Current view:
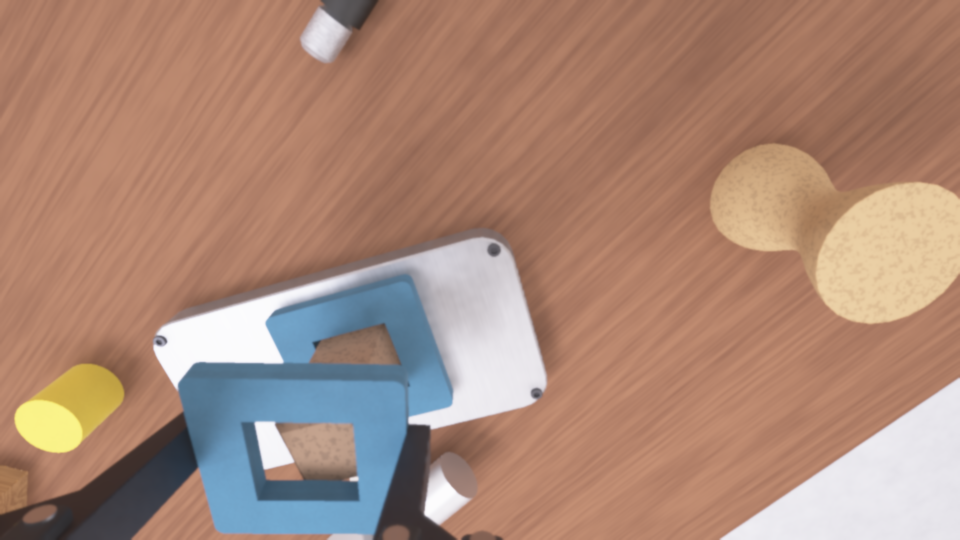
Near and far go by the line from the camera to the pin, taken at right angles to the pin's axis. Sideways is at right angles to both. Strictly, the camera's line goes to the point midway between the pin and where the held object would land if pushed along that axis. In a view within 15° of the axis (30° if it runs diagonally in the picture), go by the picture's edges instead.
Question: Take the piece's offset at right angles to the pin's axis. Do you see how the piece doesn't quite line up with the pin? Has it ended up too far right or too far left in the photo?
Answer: It's ended up too far left.
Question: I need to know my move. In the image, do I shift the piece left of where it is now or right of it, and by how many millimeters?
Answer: Right of it, 5.4 mm
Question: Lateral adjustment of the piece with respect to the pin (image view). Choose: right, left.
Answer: Right
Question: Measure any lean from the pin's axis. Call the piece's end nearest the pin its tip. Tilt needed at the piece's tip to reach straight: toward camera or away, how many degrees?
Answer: Away, 3.0°
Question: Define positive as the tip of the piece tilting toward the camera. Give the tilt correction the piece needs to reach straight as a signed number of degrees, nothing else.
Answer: -3.0
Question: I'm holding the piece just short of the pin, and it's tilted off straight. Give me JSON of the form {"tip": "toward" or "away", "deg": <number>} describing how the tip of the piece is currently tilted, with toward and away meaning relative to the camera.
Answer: {"tip": "toward", "deg": 3.0}
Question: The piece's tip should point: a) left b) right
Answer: b
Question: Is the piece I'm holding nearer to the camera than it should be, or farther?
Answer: It's nearer than it should be.
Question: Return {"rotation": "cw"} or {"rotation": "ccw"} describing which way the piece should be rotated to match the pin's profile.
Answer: {"rotation": "ccw"}
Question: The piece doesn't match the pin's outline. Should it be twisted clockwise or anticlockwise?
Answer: anticlockwise
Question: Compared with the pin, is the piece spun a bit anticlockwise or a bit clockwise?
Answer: clockwise
